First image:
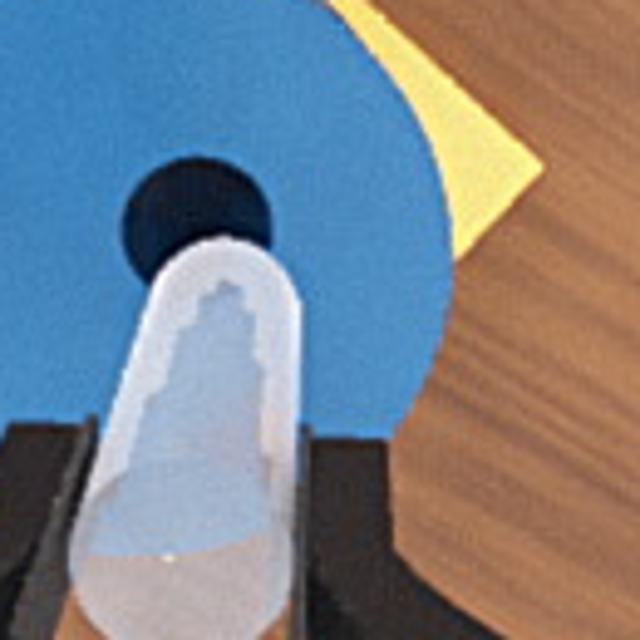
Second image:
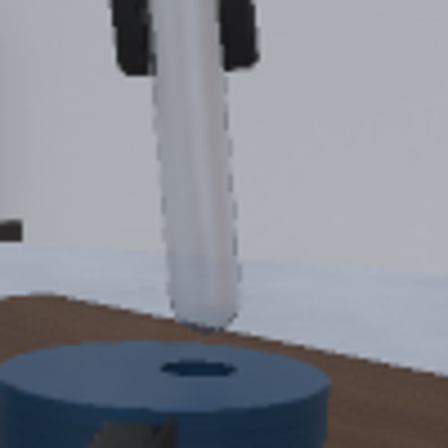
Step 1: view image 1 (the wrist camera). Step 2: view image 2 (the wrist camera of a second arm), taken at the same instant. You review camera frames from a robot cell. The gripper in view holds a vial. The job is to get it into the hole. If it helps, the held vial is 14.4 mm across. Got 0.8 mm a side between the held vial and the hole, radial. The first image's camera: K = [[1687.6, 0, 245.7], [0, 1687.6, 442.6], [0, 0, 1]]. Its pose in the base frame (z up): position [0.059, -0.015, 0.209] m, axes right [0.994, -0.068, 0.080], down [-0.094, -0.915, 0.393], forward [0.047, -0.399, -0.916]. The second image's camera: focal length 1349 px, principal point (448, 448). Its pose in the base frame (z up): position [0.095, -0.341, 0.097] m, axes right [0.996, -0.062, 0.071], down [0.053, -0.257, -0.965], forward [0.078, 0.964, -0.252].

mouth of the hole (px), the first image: (197, 231)
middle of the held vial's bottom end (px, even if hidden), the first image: (226, 295)
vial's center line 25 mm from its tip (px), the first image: (214, 369)
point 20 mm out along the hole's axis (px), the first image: (209, 291)
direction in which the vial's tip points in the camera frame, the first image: [0.03, -0.34, 0.94]
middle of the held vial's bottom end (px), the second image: (208, 332)
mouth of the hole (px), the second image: (198, 369)
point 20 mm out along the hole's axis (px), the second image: (201, 272)
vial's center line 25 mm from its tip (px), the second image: (198, 206)
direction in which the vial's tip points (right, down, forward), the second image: [0.04, 0.98, 0.19]
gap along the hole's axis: 8.7 mm
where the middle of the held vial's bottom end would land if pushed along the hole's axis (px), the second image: (206, 373)
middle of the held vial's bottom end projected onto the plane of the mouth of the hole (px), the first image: (221, 269)
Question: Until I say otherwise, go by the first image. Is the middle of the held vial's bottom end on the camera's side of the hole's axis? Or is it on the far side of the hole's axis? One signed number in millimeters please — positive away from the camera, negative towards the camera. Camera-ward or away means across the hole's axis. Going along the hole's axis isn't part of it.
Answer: +4.6
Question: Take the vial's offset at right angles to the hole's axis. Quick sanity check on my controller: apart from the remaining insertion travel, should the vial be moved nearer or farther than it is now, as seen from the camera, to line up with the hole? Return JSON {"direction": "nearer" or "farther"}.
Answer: {"direction": "nearer"}
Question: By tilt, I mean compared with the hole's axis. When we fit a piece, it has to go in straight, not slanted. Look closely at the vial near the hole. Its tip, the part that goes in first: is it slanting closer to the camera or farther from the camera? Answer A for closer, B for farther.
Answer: B
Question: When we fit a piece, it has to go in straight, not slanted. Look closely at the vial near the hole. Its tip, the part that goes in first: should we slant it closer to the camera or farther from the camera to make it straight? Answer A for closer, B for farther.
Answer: A
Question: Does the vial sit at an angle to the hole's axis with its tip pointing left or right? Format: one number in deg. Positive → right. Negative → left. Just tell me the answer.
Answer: +6
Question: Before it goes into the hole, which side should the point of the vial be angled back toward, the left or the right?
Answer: It should be angled back toward the left.
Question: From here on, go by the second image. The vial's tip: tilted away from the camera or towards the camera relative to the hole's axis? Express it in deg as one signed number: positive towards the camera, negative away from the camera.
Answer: +5
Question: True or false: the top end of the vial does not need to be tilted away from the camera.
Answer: True
